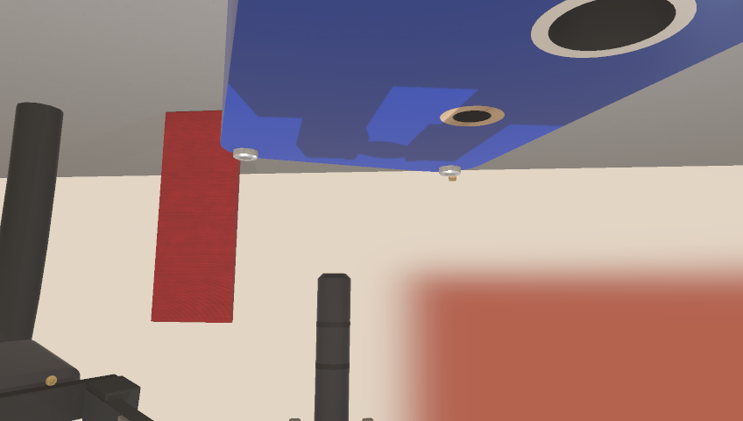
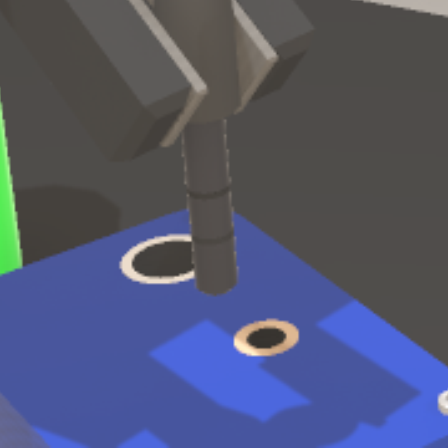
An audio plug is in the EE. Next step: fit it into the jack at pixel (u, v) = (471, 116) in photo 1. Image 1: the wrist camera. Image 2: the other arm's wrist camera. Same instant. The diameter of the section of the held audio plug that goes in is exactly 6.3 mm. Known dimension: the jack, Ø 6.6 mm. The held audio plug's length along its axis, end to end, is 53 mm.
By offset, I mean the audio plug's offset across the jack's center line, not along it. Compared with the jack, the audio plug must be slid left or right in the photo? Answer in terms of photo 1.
Right

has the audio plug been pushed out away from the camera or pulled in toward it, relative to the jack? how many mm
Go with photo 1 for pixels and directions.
pushed out away from the camera, 13.7 mm
